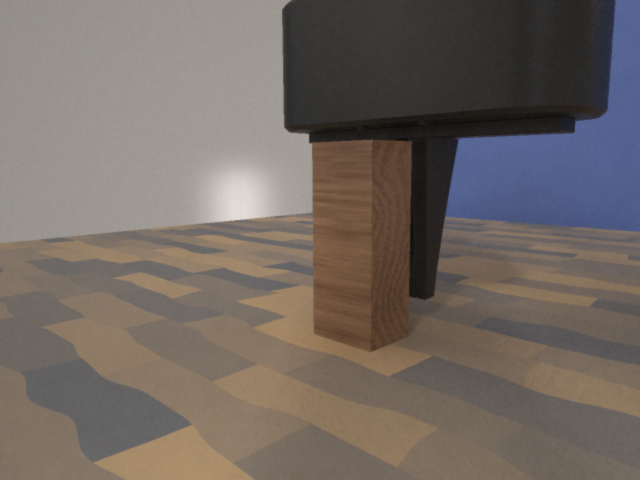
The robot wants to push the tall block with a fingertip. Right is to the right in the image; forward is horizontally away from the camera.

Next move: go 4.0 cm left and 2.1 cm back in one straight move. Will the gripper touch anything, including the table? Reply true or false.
true
